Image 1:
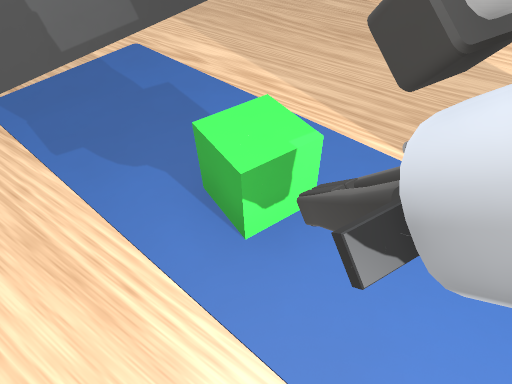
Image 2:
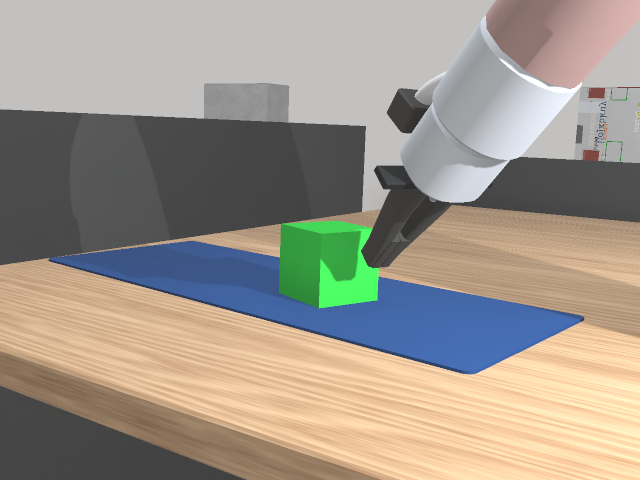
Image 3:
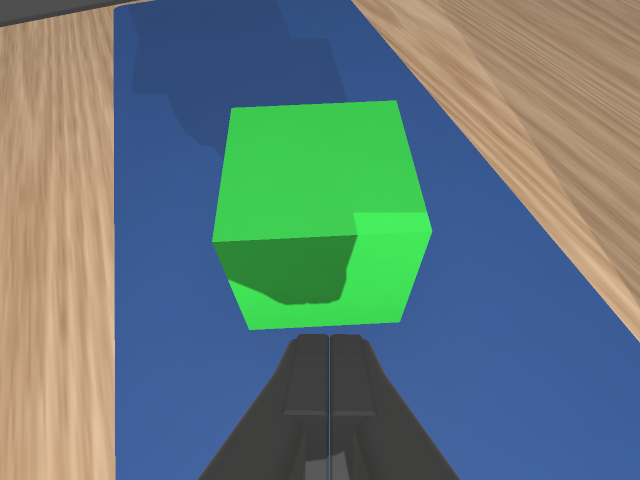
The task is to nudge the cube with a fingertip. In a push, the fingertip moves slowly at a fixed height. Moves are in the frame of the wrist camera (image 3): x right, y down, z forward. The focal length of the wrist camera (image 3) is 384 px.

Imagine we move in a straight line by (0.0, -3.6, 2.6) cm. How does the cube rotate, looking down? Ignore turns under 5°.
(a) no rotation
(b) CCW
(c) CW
a
